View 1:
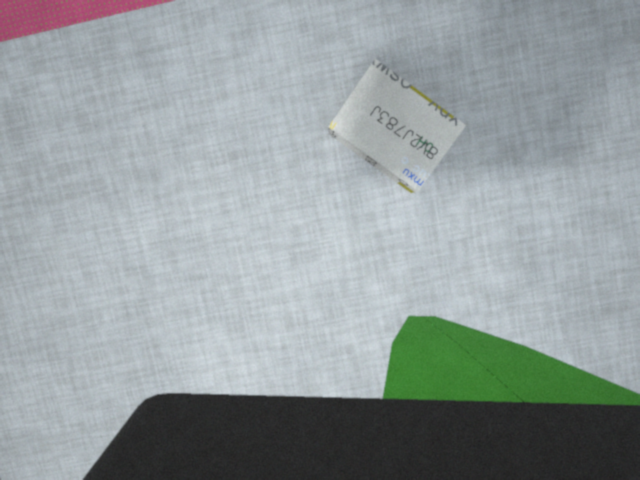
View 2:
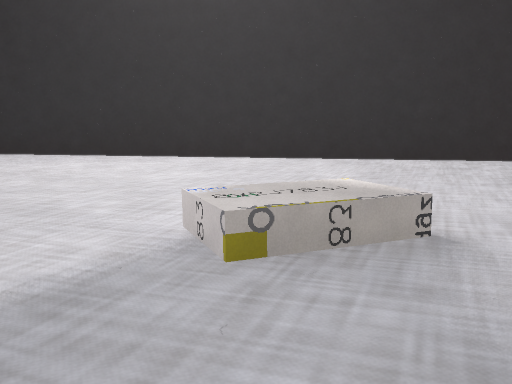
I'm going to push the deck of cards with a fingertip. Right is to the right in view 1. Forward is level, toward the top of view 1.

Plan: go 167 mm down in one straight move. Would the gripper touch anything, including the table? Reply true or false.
true
